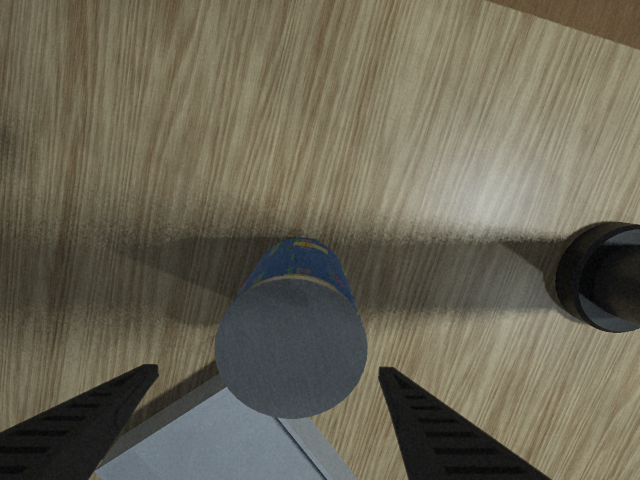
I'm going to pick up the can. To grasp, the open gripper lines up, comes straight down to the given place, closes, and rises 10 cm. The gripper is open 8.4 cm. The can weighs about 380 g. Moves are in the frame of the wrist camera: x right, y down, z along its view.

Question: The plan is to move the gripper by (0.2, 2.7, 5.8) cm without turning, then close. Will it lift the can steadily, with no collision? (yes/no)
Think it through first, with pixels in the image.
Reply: Open fingertips: (215, 374) and (362, 376)
Their height above the table: 8.7 cm
Way in: clear.
The fingers overlap it by 2.3 cm from their tips.
They meet a corner or a slope.
That's too steep for friction to hold.
Answer: no

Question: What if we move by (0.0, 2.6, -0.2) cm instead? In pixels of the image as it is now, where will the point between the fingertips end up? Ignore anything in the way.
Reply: (269, 441)
